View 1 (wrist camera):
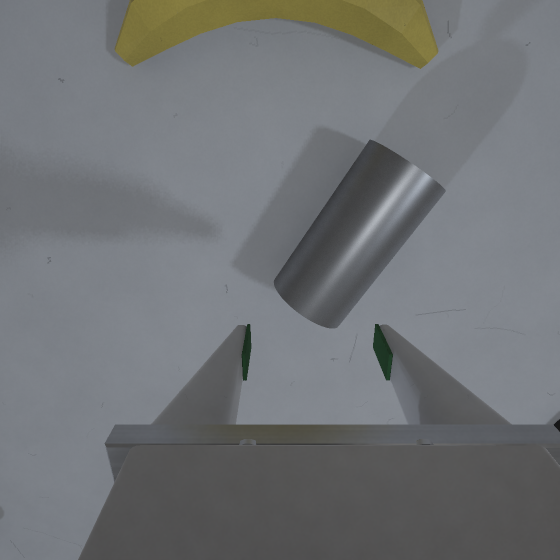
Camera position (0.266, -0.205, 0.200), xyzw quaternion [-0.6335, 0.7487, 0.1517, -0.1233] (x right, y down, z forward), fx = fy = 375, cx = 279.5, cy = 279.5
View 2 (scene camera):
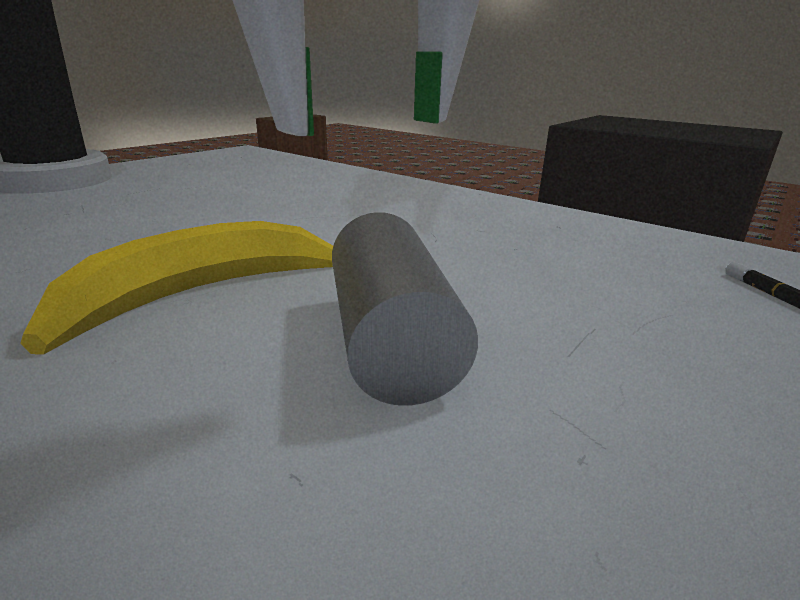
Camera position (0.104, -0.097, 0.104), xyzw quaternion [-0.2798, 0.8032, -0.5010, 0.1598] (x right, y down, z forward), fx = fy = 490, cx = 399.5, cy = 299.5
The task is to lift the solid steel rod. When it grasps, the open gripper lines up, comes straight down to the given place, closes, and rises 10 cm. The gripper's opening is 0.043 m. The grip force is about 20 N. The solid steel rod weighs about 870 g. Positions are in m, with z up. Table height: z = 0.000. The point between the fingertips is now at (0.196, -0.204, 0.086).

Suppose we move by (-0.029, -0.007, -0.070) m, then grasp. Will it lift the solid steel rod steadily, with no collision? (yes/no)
no

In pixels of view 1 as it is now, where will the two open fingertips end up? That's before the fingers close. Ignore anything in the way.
(283, 313) and (361, 312)

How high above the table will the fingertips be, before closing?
0.016 m
